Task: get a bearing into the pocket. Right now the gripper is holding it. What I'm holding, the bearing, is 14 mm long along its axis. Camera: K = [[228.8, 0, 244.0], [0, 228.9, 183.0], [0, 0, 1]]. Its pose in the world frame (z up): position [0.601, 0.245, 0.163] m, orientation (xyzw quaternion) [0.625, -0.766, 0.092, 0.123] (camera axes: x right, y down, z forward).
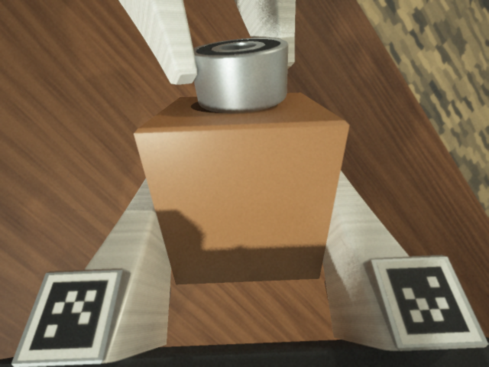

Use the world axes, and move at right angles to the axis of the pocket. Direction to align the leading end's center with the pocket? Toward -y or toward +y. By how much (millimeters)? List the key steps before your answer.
Move to the right ≈ -2.9 mm, along [-0.15, -0.95, 0.29]
Move away from the viewer ≈ 1.9 mm, along [0.43, -0.32, -0.84]
y: -2.9 × -0.95 + 1.9 × -0.32 = 2.1 mm
=> +y, 2.1 mm

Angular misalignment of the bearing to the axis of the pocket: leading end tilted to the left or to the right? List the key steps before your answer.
Leading end at (242, 95)
10 mm back along its center line: (239, 62)
If it were straight, that would be at (240, 61)
The difference has a component of 1.6 px to the left
At about 3.21 px/mm, that's 1.6 / 3.21 = 0.5 mm
Its tail end leans asin(0.5 / 10) = 3° that way, so its leading end points to the right
=> Right

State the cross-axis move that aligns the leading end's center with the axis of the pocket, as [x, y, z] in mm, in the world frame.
[1.2, 2.1, -2.4]

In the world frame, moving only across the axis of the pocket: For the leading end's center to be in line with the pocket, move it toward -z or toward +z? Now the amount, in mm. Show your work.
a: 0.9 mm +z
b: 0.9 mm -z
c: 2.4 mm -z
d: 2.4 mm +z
Move to the right ≈ -2.9 mm, along [-0.15, -0.95, 0.29]
Move away from the viewer ≈ 1.9 mm, along [0.43, -0.32, -0.84]
z: -2.9 × 0.29 + 1.9 × -0.84 = -2.4 mm
=> c

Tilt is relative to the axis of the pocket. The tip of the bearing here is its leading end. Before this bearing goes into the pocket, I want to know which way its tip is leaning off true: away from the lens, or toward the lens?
Away from the lens

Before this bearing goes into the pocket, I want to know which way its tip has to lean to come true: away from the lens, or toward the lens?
Toward the lens

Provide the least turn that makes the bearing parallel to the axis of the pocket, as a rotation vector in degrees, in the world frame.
[3, 8, -5]

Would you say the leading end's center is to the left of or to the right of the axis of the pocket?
Right

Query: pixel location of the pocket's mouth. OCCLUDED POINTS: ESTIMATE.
(234, 103)

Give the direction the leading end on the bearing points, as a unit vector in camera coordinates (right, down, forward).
[0.08, 0.77, 0.63]

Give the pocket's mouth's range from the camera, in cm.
8.5 cm

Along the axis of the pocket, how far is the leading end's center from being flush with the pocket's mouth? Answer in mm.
2.7 mm

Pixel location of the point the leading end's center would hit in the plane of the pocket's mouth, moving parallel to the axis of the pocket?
(242, 104)

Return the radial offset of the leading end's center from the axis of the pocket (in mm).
3.4 mm
